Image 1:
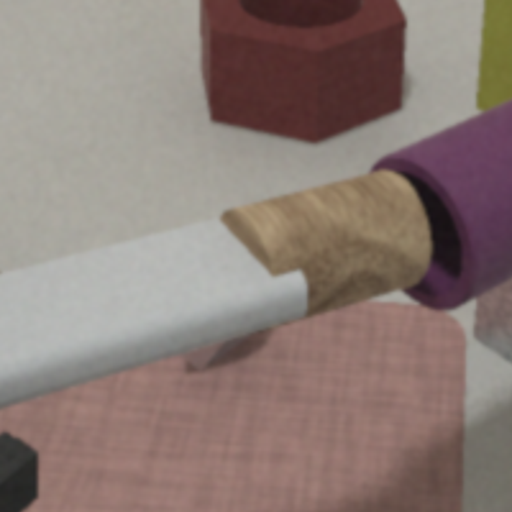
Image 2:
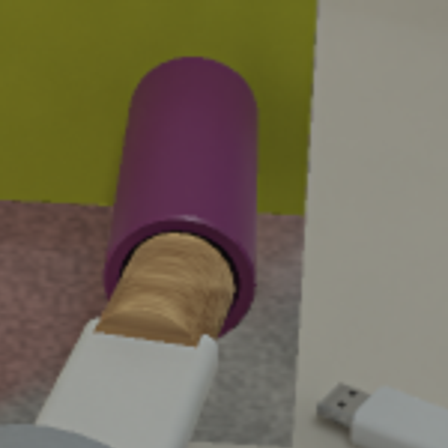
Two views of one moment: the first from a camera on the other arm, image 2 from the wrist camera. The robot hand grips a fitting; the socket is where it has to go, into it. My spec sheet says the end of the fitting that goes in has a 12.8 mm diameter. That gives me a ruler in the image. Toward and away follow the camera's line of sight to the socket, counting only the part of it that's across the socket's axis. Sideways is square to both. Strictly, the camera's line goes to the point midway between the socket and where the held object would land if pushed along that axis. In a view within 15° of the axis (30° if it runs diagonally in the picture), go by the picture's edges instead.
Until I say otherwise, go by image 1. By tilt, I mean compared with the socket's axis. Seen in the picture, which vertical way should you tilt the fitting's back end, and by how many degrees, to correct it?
Down, 9°

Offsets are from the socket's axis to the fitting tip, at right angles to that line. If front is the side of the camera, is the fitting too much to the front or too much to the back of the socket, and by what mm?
Too much to the front, 1.9 mm.

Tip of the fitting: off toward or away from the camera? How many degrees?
Toward, 5°

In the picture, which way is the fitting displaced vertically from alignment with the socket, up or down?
Up

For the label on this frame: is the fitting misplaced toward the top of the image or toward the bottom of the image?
Top
